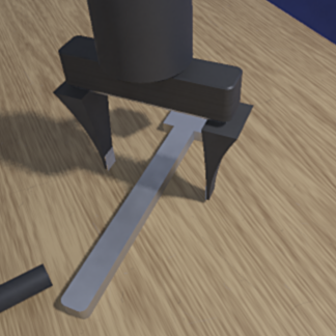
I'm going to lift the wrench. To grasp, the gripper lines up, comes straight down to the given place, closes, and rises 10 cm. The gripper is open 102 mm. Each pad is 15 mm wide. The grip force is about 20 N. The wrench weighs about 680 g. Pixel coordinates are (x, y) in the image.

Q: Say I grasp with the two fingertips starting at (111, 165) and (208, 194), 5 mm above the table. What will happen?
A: It's held firmly, and lifts cleanly.
